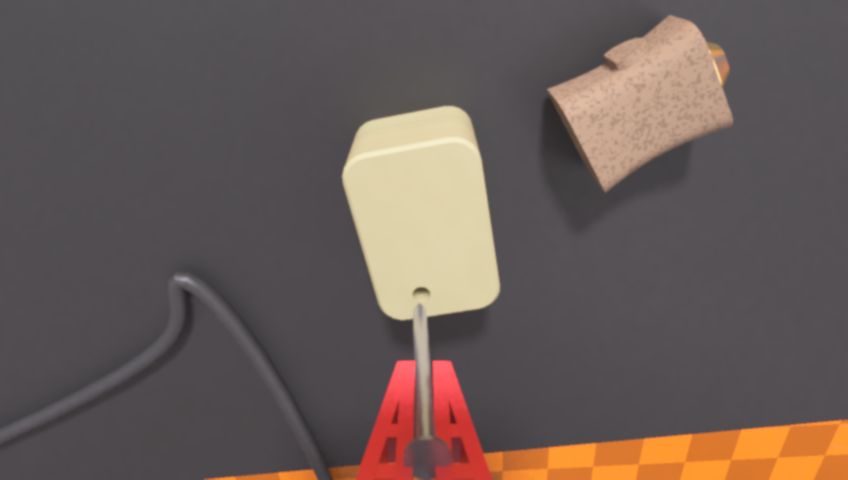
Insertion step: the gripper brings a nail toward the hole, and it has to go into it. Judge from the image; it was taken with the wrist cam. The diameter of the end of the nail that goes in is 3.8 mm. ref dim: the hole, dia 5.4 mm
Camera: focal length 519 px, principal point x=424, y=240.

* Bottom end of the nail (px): x=419, y=303
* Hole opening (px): x=421, y=294
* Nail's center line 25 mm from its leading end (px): x=421, y=343
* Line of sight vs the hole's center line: 36°
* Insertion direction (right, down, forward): [0.00, -0.50, 0.87]
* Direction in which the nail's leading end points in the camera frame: [-0.03, -0.29, 0.96]
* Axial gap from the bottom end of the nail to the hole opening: 0.2 mm
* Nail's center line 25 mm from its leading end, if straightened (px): x=418, y=363
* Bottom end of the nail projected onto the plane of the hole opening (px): x=419, y=302

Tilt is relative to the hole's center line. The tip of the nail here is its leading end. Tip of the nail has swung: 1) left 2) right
1

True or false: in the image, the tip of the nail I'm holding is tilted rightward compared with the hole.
False

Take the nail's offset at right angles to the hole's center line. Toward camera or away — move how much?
3.1 mm toward the camera.

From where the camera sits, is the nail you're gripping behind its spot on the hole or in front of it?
Behind

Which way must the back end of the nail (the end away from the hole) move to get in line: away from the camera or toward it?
Away from the camera
